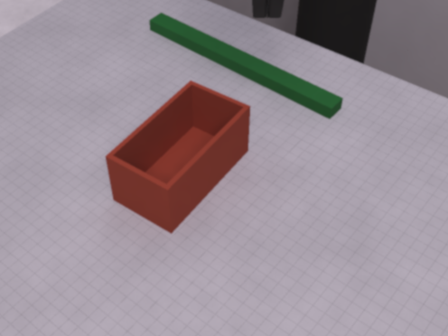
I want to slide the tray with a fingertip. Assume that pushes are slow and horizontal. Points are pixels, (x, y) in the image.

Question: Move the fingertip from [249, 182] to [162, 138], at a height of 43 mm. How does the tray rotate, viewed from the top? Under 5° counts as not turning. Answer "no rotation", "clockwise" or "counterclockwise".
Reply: clockwise
